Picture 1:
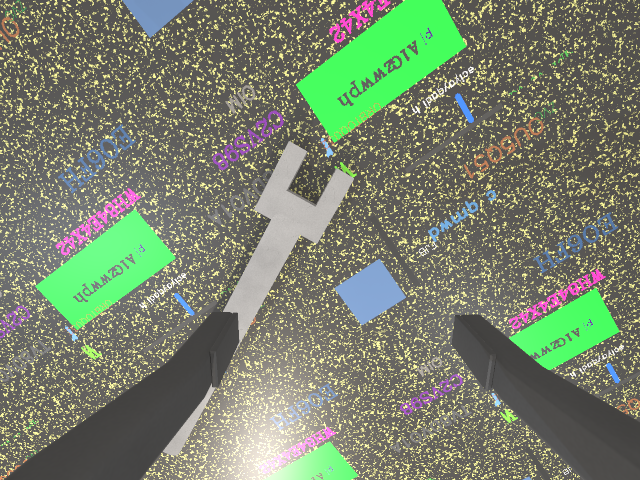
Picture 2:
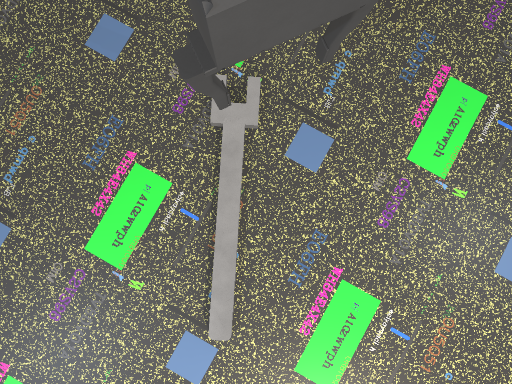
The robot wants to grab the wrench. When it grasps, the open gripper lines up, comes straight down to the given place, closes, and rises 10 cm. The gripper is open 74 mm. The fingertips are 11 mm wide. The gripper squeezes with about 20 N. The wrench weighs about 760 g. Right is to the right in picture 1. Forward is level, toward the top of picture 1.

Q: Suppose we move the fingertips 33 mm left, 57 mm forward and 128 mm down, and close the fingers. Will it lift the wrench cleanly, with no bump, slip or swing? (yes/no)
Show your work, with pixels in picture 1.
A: Open fingertips: (233, 162) and (339, 163)
Their height above the table: 5 mm
Way in: a finger hits the wrench at (340, 171).
Answer: no

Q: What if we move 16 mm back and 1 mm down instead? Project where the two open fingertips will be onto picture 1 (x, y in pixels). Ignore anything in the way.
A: (242, 366) and (447, 368)

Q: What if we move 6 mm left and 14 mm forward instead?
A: (218, 288) and (439, 290)

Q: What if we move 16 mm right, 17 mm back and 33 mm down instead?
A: (294, 326) and (455, 327)

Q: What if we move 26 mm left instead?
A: (162, 327) and (376, 329)

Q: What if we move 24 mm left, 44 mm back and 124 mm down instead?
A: (252, 299) and (349, 300)

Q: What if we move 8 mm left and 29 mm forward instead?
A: (210, 246) and (438, 249)

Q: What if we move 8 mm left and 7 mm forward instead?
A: (215, 308) and (432, 311)
